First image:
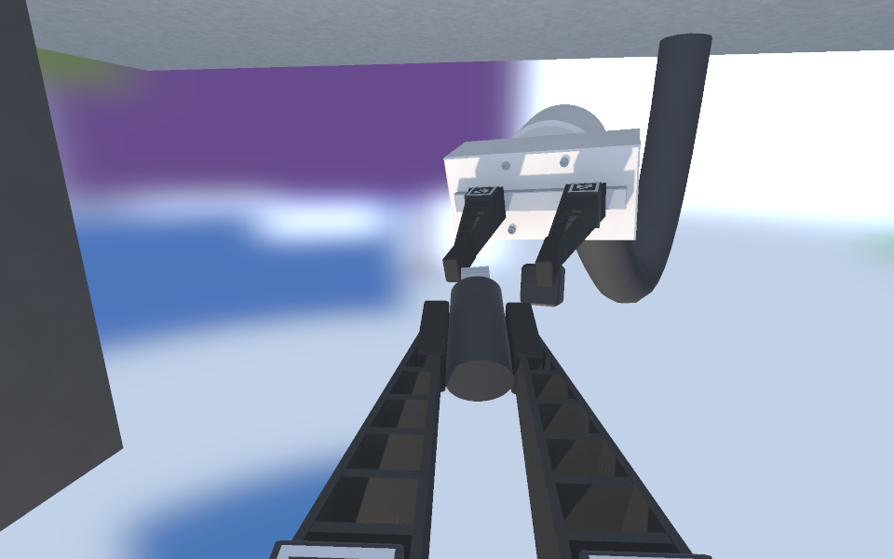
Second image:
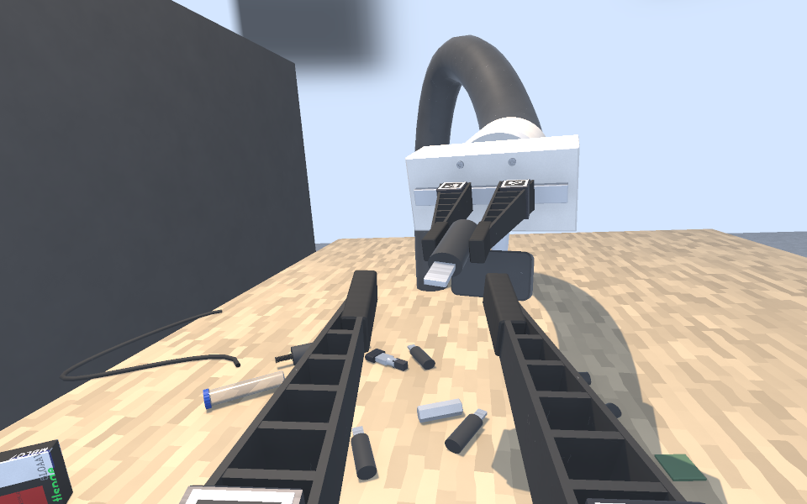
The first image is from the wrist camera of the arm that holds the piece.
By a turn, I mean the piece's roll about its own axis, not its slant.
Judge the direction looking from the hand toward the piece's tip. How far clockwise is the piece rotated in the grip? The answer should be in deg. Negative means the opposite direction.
-6
